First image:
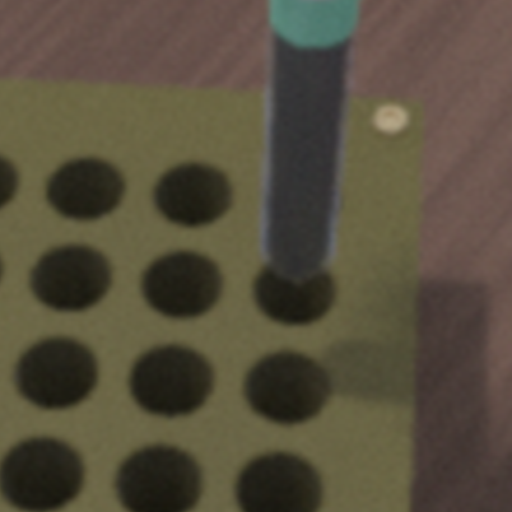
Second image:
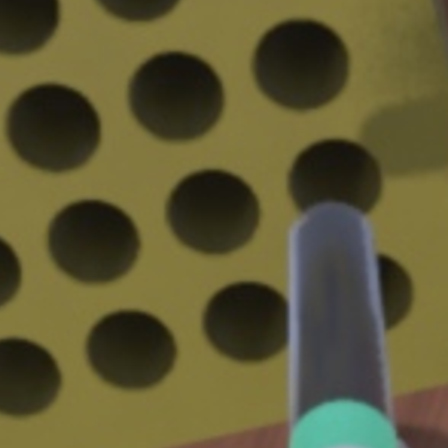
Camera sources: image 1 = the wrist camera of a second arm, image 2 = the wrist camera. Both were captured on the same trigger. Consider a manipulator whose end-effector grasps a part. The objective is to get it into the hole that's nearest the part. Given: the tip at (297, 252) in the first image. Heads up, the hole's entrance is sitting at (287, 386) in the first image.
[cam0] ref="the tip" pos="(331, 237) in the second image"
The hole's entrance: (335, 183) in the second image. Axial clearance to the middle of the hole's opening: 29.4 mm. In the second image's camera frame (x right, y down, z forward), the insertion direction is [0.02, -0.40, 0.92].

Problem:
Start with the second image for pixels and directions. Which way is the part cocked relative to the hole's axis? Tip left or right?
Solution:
left
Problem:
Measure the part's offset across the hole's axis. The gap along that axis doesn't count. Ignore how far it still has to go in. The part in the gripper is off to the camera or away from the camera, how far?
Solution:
To the camera, 4.2 mm.
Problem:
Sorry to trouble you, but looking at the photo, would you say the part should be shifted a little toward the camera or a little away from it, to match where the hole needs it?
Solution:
away
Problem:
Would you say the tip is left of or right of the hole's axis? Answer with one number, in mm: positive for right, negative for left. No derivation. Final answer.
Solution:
-0.3
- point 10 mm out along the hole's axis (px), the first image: (287, 351)
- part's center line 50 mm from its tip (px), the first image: (313, 18)
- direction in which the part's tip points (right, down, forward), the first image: [-0.03, 0.54, 0.84]
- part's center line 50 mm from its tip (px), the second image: (343, 443)
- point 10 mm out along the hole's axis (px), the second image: (334, 210)
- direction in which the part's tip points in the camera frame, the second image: [-0.02, -0.41, 0.91]
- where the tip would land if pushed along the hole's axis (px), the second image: (334, 155)
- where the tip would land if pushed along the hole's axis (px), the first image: (295, 363)
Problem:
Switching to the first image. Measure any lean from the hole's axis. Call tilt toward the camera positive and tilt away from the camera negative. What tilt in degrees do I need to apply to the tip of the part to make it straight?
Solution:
+2°
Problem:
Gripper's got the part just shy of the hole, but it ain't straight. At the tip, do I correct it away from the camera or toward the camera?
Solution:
Toward
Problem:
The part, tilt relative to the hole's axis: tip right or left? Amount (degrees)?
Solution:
left, 2 deg
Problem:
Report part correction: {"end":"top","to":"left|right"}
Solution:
{"end":"top","to":"left"}
